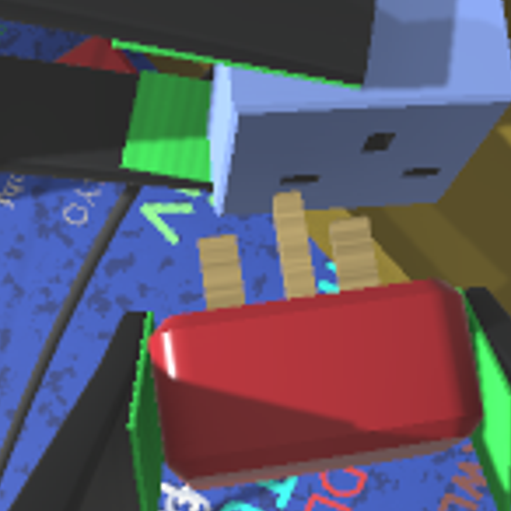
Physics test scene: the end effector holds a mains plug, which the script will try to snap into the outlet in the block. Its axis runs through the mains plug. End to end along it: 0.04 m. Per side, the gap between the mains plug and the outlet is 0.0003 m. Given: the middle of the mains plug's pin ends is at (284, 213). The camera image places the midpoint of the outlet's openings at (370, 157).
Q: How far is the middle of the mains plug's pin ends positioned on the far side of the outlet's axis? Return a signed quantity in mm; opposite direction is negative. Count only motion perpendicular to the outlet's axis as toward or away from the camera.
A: -12.2
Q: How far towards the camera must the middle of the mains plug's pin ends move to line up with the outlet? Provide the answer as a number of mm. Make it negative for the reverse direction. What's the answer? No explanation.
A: -12.2
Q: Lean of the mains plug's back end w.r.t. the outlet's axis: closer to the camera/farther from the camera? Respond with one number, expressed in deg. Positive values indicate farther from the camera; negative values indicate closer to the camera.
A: 0
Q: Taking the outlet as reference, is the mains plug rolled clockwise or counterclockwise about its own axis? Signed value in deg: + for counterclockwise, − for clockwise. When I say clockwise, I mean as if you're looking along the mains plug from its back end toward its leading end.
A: 4
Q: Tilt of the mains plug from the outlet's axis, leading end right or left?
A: left
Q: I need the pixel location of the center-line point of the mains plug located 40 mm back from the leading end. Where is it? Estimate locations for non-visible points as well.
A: (324, 464)
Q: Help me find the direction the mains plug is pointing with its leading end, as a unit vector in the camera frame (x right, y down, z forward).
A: [-0.16, -0.96, 0.22]
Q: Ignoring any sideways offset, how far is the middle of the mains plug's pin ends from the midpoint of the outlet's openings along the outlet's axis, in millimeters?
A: 11.6 mm
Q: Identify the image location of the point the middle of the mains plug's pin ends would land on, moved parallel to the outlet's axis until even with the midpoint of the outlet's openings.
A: (277, 144)
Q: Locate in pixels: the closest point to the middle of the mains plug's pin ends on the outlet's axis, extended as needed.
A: (378, 222)
